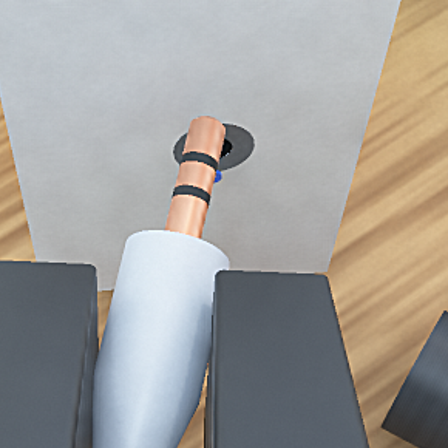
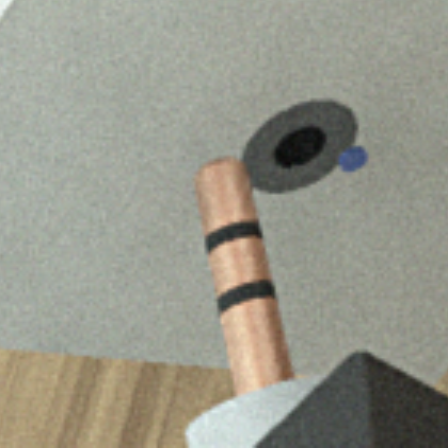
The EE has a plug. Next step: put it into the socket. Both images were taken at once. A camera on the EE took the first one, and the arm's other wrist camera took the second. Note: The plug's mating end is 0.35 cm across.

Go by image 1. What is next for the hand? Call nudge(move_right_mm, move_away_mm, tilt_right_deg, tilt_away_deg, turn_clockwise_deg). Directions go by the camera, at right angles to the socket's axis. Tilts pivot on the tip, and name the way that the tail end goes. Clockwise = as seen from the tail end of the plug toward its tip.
nudge(0.1, 7.1, 19, -5, 0)
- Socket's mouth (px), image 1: (213, 148)
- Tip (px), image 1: (209, 122)
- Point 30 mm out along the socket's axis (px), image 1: (250, 420)
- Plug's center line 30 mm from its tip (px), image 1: (139, 418)
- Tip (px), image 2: (218, 165)
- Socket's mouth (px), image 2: (299, 146)
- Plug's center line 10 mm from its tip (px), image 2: (254, 333)
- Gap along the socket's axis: 1.9 mm
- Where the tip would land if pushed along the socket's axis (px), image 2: (209, 141)
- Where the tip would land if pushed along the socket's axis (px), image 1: (206, 106)
